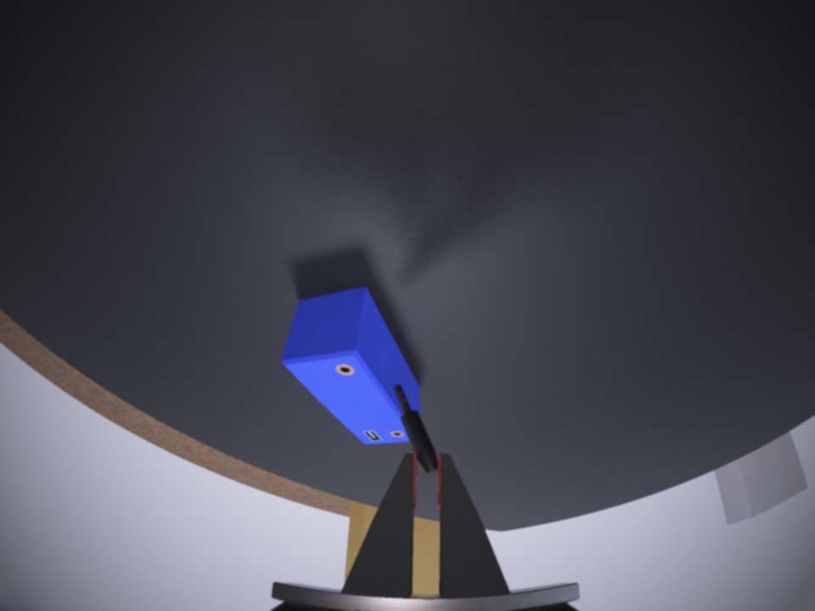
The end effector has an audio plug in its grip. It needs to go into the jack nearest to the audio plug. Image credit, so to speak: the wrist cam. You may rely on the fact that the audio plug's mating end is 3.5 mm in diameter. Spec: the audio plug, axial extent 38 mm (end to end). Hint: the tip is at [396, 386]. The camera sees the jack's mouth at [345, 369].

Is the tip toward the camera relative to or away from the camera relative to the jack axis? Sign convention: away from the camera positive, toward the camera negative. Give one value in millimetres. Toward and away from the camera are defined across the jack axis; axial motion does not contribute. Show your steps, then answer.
Tip at [396, 386], jack at [345, 369]
Gap along the axis ≈ 0.6 mm
Pushed straight in, it lands at [396, 384]
Its miss has a component of 9.3 px away from the camera
Scale that way ≈ 1.33 px/mm
Offset = 9.3 / 1.33 = 7.0 mm
Answer: 7.0
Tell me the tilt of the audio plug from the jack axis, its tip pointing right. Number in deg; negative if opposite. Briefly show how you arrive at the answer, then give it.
Tip at [396, 386]
30 mm back along its center line: [424, 451]
If it were straight, that would be at [393, 457]
The difference has a component of 30.7 px right
At about 2.8 px/mm, that's 30.7 / 2.8 = 11.0 mm
Its tail end leans asin(11.0 / 30) = 22° that way, so its tip points left
Answer: -22
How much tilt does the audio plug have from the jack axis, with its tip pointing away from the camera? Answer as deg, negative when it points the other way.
5
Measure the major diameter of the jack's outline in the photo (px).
10 px
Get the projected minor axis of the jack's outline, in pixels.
5 px
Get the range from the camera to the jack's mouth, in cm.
13.7 cm
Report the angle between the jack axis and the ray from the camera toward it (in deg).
58°
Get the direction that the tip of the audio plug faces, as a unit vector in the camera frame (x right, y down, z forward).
[-0.35, -0.67, 0.66]
